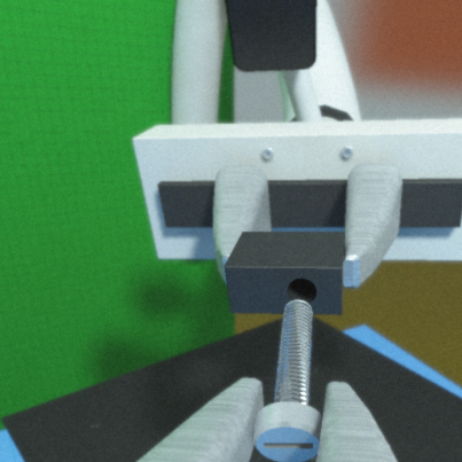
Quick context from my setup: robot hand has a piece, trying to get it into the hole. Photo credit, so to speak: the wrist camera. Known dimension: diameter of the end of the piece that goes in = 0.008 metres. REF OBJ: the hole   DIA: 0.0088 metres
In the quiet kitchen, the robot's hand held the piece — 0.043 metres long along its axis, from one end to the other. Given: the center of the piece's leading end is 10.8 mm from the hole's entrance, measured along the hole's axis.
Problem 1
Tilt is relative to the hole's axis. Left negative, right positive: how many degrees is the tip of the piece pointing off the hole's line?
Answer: -5°
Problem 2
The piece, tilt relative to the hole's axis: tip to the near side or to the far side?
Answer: near side
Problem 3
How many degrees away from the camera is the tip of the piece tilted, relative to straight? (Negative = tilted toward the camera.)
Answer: -10°
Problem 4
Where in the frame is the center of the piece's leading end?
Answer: (298, 309)
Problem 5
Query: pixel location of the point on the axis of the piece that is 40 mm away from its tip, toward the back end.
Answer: (289, 433)
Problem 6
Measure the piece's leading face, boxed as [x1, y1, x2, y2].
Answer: [284, 299, 312, 320]
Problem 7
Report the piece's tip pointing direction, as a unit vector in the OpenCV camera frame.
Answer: [0.04, -0.69, 0.73]
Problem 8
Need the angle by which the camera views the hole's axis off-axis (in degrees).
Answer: 29°
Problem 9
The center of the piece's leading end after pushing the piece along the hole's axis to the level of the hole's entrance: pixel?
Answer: (302, 291)
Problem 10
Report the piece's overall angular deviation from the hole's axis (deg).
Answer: 11°
